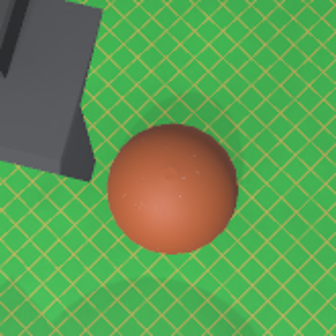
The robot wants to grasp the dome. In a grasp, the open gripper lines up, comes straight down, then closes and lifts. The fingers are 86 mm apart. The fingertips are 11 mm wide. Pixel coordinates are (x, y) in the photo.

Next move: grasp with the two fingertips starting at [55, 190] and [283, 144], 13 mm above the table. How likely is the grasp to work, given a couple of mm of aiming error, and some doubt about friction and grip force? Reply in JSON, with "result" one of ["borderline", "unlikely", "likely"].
{"result": "borderline"}
